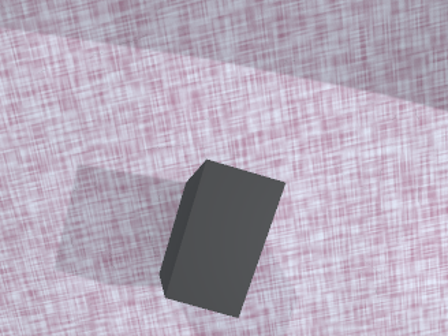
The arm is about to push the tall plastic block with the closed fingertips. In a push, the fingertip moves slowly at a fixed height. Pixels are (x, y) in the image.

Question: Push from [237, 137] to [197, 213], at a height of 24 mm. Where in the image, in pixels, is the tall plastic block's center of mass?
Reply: [207, 239]

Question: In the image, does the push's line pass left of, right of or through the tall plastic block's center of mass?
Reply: Left of it

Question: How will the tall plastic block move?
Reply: It slides, and turns counterclockwise by about 15° (seen from above).
